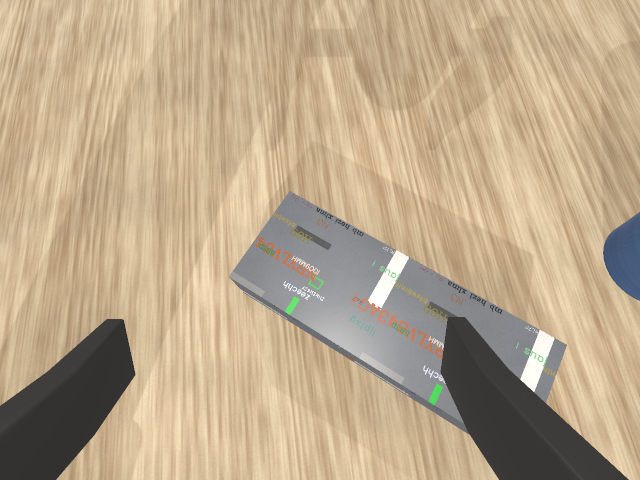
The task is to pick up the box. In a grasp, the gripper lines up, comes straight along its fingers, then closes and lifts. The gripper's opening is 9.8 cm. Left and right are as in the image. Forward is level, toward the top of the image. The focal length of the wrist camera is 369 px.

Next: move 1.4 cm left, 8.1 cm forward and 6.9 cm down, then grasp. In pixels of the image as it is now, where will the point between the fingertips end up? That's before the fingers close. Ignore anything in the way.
[276, 206]

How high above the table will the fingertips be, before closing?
3.8 cm

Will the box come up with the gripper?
No

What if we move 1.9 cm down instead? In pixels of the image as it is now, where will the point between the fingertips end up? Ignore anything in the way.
[290, 350]

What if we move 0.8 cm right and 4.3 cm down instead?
[314, 354]

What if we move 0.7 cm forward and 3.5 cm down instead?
[294, 334]

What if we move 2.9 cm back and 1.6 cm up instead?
[278, 467]
